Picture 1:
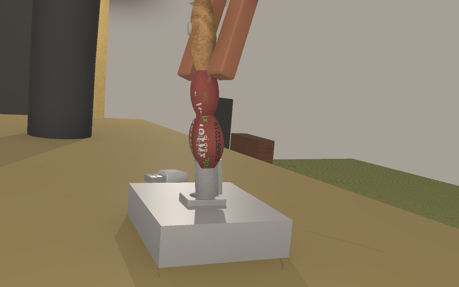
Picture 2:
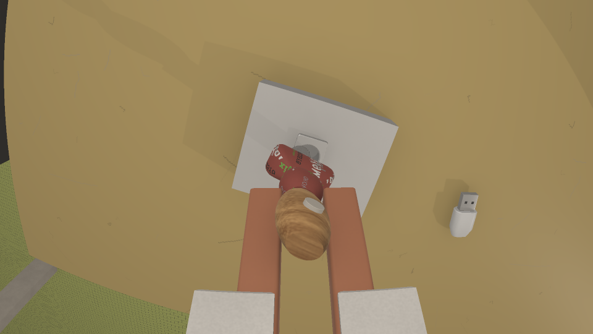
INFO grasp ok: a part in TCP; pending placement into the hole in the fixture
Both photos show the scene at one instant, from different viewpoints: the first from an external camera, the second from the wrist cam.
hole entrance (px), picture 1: [202, 195]
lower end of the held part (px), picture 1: [206, 194]
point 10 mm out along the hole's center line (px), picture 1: [204, 176]
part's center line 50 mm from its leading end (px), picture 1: [204, 95]
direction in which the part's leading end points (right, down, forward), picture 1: [0.02, 0.99, 0.13]
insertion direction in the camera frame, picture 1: [-0.08, 0.99, 0.13]
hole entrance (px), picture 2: [307, 156]
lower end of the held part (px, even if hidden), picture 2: [299, 156]
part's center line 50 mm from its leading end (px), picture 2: [301, 187]
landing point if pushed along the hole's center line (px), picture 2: [299, 155]
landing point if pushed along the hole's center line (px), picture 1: [206, 197]
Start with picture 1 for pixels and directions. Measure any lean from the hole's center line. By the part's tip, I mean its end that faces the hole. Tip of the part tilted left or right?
Right
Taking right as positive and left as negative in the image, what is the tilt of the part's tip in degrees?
5.6°
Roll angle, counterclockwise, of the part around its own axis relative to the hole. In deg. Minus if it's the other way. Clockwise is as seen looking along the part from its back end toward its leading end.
-10.5
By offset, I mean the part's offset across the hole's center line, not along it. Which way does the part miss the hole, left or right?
right
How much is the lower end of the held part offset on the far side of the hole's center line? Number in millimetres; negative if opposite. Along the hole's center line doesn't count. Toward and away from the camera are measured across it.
-4.0
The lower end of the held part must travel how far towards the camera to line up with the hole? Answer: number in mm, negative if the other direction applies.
-4.0
